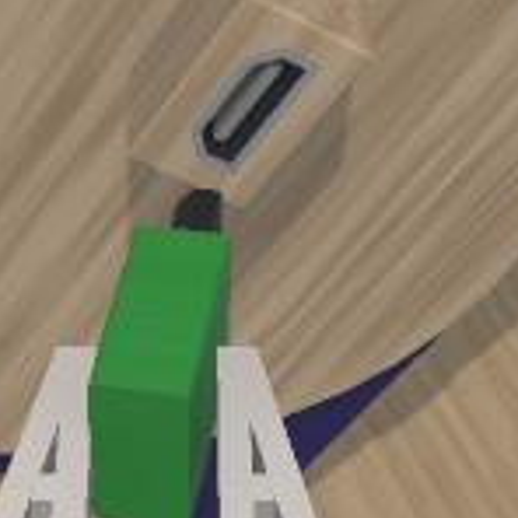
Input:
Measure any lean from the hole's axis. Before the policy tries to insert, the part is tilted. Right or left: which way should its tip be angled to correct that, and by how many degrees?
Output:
Left, 10 degrees

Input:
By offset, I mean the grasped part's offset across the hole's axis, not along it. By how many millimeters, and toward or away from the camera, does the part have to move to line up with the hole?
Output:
9.2 mm toward the camera.

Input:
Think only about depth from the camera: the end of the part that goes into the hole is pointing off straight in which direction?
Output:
Away from the camera

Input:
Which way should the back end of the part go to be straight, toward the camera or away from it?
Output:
Away from the camera, by 2°.

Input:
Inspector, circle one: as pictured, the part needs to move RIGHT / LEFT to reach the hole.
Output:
Right

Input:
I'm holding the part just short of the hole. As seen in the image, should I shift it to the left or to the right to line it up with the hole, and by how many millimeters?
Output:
To the right, 5.1 mm

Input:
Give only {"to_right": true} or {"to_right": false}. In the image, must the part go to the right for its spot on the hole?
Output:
{"to_right": true}

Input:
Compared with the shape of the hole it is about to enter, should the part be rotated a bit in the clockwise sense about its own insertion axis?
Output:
Yes
